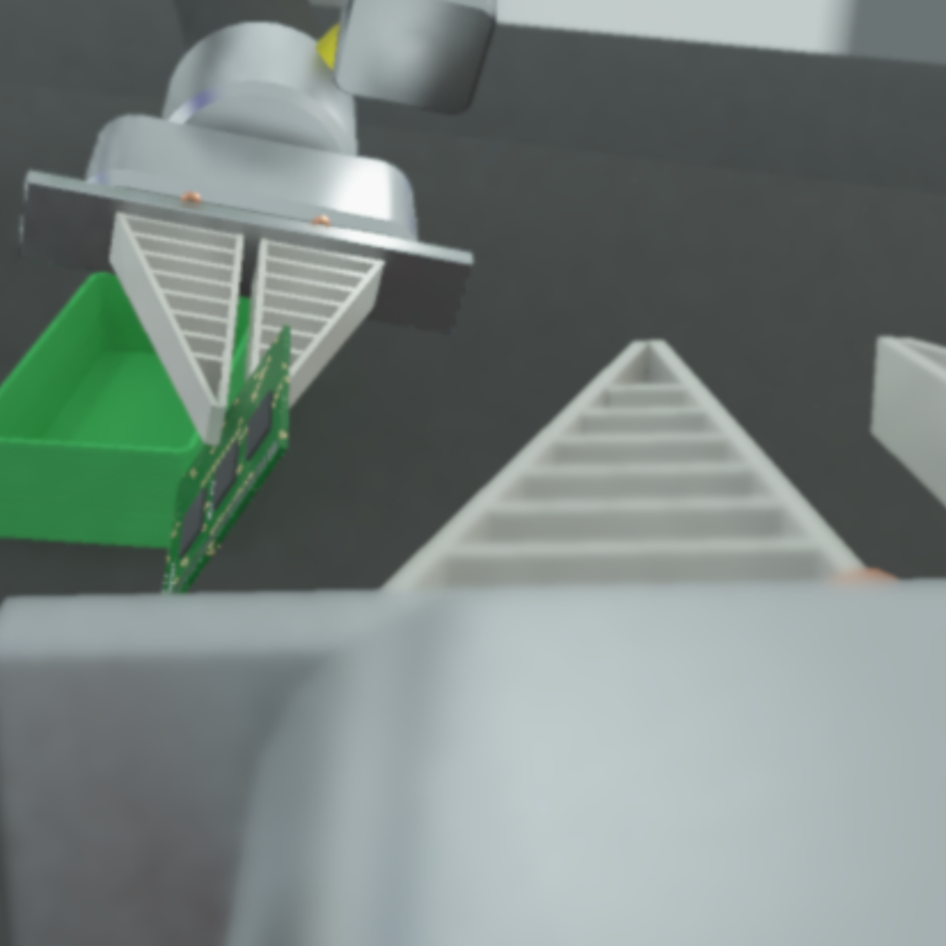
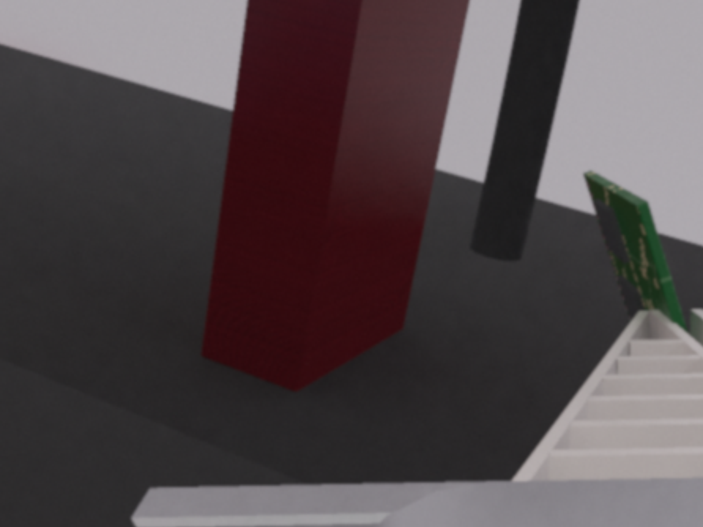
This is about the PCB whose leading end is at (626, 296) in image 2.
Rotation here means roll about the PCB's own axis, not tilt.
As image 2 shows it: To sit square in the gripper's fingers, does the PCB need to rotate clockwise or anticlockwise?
clockwise

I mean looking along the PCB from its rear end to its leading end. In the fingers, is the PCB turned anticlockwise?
yes
